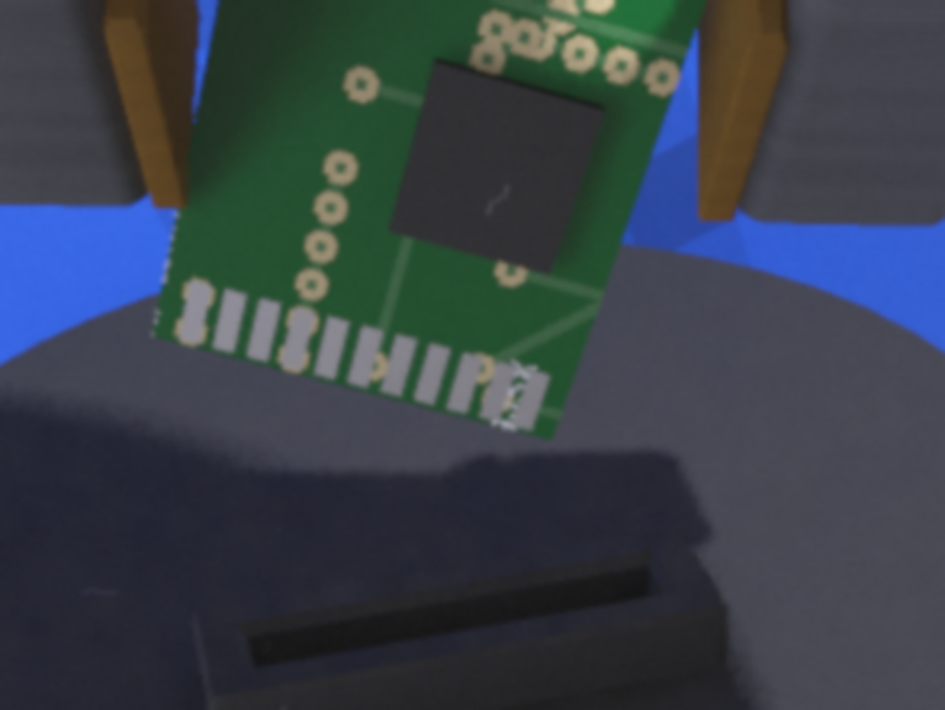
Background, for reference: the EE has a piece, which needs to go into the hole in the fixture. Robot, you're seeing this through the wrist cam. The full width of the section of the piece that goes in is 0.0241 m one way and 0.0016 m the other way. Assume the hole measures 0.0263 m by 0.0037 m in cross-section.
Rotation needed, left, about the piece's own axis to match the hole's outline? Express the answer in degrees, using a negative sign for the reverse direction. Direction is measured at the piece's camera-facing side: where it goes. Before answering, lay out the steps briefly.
Across its leading end, its midline runs from x=153, y=332 to x=551, y=436
Matched to the hole, that would run from x=151, y=352 to x=544, y=415
So it's rolled about 13° left
So: -13
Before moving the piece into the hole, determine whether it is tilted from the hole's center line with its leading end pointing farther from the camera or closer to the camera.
closer
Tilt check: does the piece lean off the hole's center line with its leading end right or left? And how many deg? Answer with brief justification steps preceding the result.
Leading end at x=355, y=385
20 mm back along its center line: x=448, y=41
If it were straight, that would be at x=318, y=35
The difference has a component of 129.8 px right
At about 19.26 px/mm, that's 129.8 / 19.26 = 6.7 mm
Its back end leans asin(6.7 / 20) = 20° that way, so its leading end points left
So: 20 degrees left
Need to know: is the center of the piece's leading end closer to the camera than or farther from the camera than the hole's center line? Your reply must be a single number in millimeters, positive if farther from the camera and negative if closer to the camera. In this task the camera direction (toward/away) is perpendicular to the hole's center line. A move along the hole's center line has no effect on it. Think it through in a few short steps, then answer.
Leading end at x=355, y=385, hole at x=455, y=607
Gap along the axis ≈ 14.7 mm
Pushed straight in, it lands at x=377, y=592
Its miss has a component of 22.5 px farther from the camera
Scale that way ≈ 8.95 px/mm
Offset = 22.5 / 8.95 = 2.5 mm
So: +2.5
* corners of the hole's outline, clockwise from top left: x=245, y=627, x=647, y=556, x=665, y=587, x=253, y=661
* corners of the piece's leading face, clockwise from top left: x=155, y=326, x=550, y=430, x=551, y=442, x=151, y=337
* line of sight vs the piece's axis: 66 degrees
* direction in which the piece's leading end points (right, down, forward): [-0.26, 0.77, 0.58]
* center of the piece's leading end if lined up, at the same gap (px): x=440, y=397
